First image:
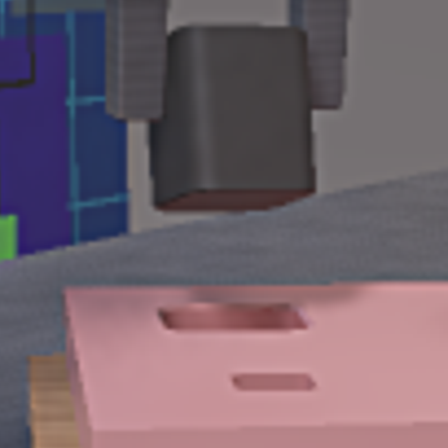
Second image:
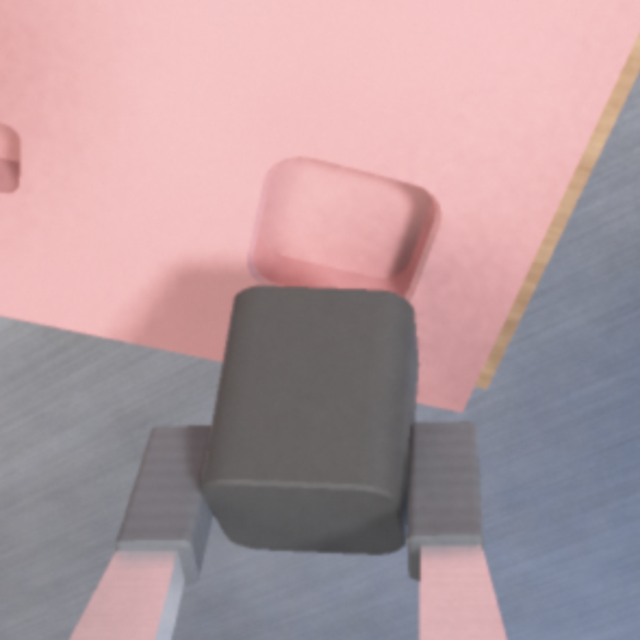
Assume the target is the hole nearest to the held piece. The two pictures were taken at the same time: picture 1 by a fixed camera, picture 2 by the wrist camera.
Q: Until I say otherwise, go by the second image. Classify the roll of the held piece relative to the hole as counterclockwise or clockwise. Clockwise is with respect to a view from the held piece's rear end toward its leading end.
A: Counterclockwise

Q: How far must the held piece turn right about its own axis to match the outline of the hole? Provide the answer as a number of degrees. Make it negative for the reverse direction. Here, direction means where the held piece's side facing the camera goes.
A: 17.3

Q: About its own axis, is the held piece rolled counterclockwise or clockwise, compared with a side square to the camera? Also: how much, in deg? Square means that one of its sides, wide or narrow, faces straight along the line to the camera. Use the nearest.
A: Counterclockwise, 9.9 degrees

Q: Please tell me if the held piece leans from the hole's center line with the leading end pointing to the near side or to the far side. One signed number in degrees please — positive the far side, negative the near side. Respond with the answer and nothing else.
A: -16.0

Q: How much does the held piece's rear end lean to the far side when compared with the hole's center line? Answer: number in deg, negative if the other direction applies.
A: 16.0
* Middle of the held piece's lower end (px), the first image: (234, 202)
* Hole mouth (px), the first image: (234, 317)
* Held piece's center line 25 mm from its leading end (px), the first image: (224, 58)
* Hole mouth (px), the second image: (342, 240)
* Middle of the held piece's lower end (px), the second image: (330, 332)
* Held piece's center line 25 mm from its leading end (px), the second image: (310, 499)
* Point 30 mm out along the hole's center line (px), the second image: (324, 381)
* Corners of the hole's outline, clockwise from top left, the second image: (276, 154), (444, 196), (400, 315), (247, 281)
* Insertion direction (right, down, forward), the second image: [0.00, -0.71, 0.70]
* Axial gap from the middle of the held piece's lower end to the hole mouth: 20 mm
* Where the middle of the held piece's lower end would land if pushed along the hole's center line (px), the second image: (342, 241)
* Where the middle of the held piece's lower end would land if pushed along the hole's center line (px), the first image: (234, 316)
